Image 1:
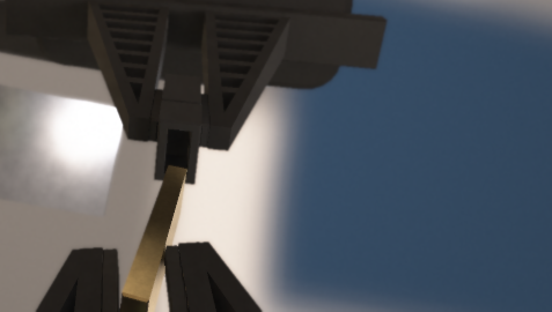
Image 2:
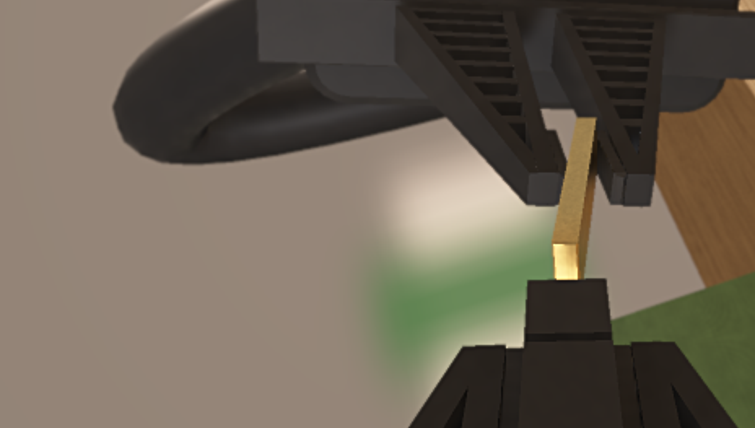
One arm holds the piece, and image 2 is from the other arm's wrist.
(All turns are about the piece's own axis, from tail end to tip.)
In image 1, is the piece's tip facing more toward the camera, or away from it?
Away
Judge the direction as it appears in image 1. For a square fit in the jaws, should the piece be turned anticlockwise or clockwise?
Anticlockwise
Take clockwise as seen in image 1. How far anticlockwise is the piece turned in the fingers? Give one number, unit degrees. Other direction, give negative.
-9.4
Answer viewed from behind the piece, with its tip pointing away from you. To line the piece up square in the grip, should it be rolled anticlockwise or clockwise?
Anticlockwise
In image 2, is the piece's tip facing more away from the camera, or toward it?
Toward
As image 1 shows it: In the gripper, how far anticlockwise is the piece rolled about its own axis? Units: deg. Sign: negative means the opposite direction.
-9.4
